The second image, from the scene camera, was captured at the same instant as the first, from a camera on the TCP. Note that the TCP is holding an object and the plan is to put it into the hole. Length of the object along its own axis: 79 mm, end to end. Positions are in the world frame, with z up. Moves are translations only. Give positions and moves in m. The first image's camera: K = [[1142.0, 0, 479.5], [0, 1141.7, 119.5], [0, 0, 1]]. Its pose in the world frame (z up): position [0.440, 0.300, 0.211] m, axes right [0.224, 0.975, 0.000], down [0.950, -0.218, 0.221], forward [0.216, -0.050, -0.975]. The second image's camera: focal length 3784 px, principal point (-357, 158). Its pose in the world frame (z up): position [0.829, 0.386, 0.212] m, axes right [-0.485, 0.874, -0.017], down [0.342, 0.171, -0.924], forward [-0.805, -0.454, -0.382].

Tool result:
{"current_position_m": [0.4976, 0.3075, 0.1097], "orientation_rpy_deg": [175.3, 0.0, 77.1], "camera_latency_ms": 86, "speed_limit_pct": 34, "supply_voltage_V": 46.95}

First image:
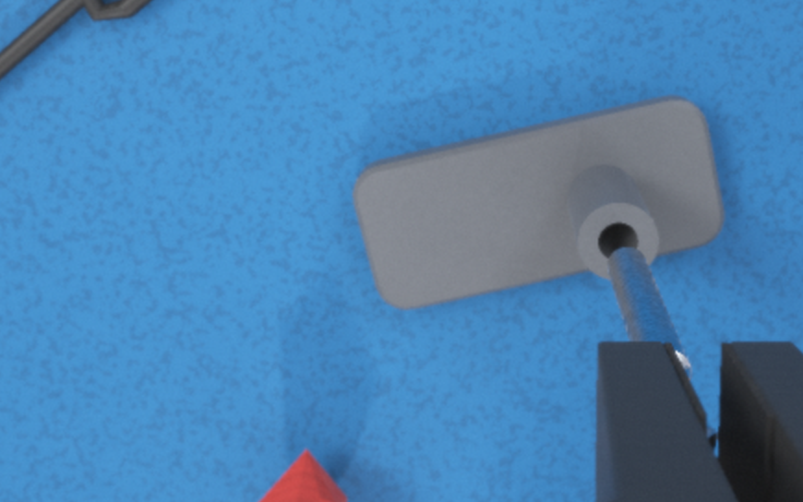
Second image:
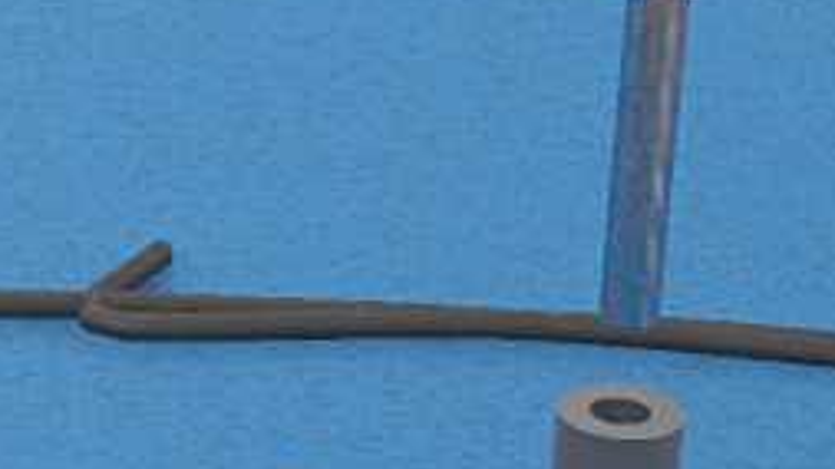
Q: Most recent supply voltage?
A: 46.95 V

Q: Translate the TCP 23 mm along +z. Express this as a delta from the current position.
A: [0.0000, 0.0000, 0.0230]
